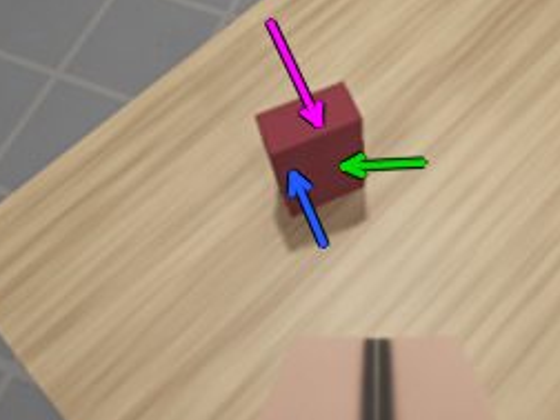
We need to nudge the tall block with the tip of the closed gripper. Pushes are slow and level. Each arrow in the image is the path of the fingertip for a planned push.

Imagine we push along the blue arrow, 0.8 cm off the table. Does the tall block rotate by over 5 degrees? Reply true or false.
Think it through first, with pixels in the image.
The push goes from [323, 244] to [293, 174].
In the image, it goes mostly up.
The center of mass is at [315, 154]. Projected to the push's height, it's at [319, 178].
The push's line passes left of the center of mass.
Pushing up, left of the center of mass, turns it clockwise.
Answer: true
